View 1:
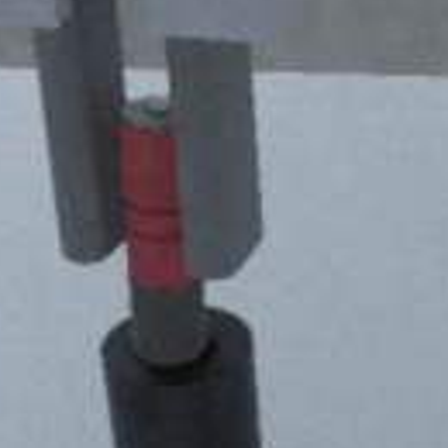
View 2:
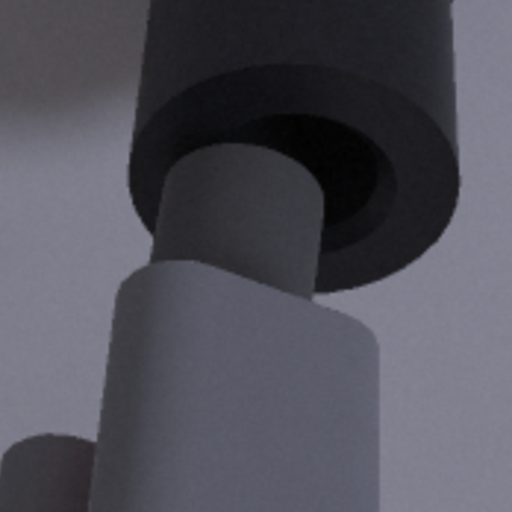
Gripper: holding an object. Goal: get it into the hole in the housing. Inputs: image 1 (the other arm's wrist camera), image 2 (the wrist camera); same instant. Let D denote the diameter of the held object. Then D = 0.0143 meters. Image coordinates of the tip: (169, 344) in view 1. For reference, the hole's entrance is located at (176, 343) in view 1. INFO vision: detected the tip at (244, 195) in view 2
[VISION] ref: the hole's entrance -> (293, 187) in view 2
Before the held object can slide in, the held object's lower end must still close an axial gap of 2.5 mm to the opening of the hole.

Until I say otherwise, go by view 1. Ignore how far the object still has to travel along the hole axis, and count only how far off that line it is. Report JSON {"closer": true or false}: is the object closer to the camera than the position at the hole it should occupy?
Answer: {"closer": true}

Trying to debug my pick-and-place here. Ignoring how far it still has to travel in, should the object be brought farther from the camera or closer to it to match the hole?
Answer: Farther

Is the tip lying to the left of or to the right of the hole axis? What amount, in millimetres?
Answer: left, 1.4 mm

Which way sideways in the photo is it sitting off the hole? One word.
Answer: left

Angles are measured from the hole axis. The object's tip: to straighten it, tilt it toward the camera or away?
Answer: Toward, by 4.2°.

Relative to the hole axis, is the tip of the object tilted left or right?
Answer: left

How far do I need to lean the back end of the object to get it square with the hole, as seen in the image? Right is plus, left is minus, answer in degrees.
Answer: -2.8°

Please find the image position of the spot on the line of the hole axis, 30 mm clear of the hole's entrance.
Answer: (162, 205)

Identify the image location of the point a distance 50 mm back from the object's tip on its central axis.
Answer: (158, 111)

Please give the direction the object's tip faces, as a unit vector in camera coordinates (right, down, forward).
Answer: [0.00, 0.85, 0.53]

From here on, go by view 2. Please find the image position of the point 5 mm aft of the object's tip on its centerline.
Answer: (237, 238)

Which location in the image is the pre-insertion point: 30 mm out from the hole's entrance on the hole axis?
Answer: (281, 459)

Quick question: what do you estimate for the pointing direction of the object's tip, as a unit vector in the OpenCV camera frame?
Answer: [0.10, -0.78, 0.62]

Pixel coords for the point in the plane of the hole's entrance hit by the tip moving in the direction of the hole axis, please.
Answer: (246, 175)

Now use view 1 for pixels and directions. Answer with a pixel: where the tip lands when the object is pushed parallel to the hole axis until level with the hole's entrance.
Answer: (170, 355)
